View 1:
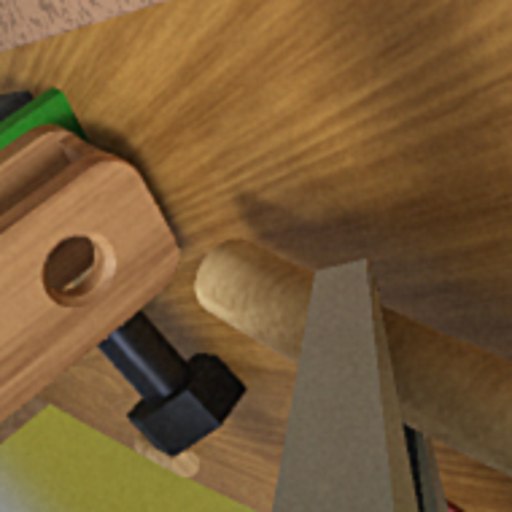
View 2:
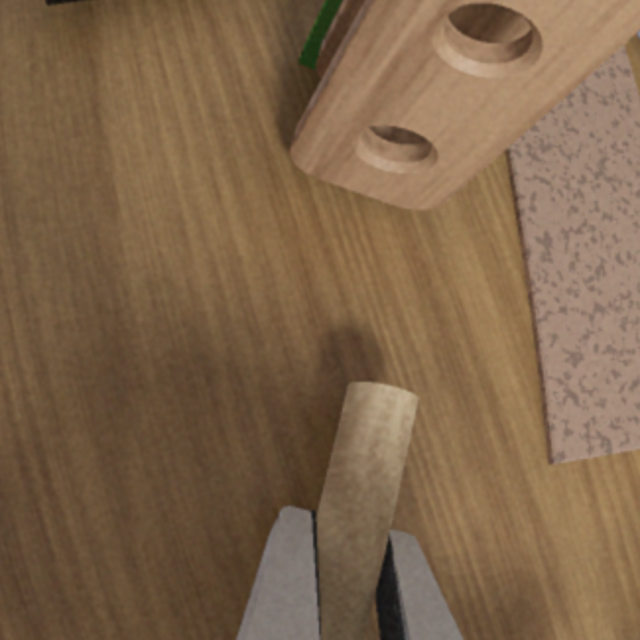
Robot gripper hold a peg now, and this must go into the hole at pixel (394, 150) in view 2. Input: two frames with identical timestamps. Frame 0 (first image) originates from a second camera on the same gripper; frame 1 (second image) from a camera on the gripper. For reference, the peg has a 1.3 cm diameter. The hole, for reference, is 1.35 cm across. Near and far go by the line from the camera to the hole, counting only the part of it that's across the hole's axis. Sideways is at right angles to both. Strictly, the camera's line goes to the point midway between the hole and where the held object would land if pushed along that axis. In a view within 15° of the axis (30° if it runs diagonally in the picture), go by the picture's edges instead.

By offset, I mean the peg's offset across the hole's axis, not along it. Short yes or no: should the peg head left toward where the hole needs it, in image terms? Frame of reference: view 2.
Yes
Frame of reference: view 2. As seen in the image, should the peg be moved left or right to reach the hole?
Left
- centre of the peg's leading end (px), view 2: [383, 392]
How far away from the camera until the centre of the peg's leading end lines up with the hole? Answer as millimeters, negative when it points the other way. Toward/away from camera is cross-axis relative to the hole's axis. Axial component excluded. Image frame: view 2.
-13
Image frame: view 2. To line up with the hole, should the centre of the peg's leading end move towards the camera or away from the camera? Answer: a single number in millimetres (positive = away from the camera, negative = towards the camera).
-13
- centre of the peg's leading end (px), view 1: [229, 276]
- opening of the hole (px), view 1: [79, 269]
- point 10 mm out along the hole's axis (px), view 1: [105, 289]
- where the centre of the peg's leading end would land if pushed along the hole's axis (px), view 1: [95, 198]
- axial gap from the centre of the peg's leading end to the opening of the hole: 42 mm
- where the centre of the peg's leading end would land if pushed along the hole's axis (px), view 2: [423, 190]
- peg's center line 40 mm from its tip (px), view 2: [332, 606]
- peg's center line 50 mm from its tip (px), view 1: [485, 406]
